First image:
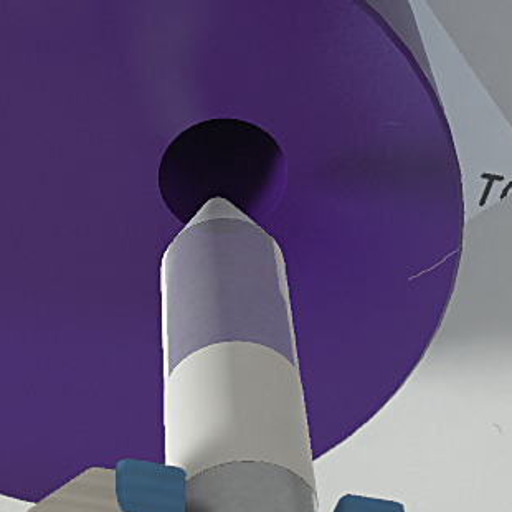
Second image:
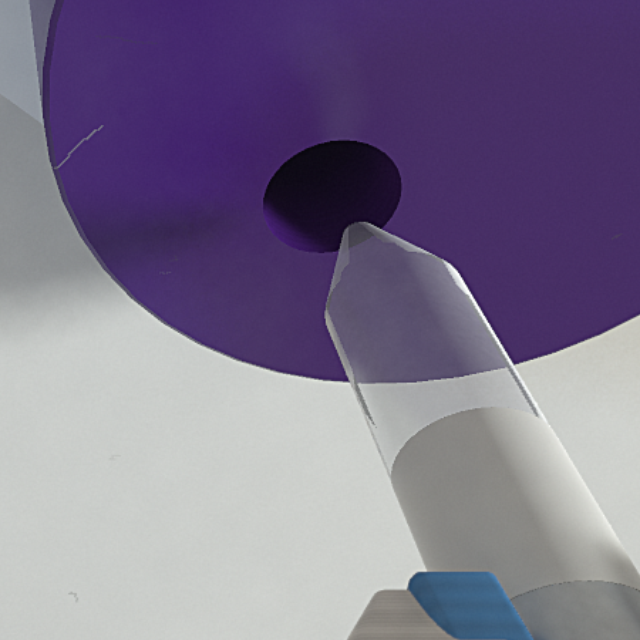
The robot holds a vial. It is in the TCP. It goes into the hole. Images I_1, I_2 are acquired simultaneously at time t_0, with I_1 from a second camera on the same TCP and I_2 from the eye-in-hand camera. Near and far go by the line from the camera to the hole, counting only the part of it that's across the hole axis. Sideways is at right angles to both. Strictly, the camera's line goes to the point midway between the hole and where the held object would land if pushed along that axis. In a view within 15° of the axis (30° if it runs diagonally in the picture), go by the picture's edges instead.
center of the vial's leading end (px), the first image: (217, 210)
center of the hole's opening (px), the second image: (331, 198)
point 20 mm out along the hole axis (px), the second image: (389, 315)
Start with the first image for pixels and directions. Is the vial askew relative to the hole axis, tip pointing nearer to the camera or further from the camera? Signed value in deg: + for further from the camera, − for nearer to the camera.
0
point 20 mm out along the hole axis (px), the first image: (232, 280)
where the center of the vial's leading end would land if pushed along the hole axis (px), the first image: (215, 177)
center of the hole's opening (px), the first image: (223, 178)
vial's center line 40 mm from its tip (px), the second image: (514, 545)
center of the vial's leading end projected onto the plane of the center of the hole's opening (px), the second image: (340, 197)
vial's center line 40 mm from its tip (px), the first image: (238, 452)
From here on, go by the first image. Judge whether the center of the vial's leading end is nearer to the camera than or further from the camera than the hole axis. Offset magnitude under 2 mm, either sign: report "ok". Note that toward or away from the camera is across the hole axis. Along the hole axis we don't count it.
ok
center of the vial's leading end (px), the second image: (358, 234)
